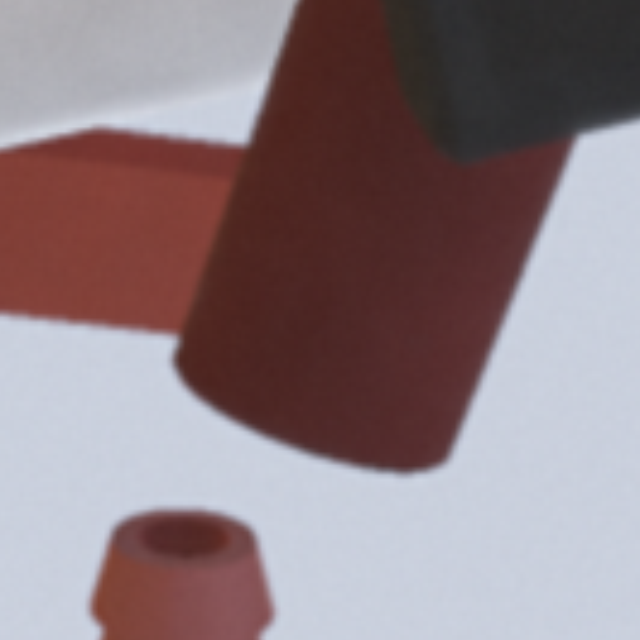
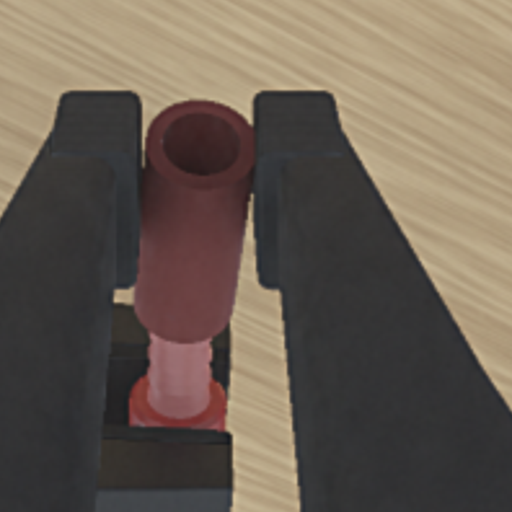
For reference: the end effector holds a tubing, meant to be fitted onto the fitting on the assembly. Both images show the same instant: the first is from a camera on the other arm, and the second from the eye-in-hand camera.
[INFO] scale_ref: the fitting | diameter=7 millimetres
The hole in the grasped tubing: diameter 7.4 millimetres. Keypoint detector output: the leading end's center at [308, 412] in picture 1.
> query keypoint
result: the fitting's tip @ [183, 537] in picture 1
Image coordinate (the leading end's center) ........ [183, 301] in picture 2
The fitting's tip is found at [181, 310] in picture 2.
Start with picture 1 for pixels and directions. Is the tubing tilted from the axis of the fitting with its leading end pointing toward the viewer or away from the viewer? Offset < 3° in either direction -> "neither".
Toward
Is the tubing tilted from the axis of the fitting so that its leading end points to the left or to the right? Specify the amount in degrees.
17° left
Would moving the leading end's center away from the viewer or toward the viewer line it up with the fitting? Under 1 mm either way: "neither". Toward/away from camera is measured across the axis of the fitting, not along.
neither
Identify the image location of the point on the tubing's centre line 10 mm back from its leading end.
[404, 154]
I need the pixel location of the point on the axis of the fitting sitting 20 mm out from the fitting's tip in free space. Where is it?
[198, 0]
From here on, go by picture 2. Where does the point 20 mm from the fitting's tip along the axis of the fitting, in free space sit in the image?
[187, 158]
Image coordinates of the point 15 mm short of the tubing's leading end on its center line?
[193, 217]
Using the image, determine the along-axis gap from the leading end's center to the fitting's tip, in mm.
5.0
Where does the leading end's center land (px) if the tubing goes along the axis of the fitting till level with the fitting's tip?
[182, 338]
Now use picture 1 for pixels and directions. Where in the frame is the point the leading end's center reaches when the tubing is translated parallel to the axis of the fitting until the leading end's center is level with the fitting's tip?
[302, 536]
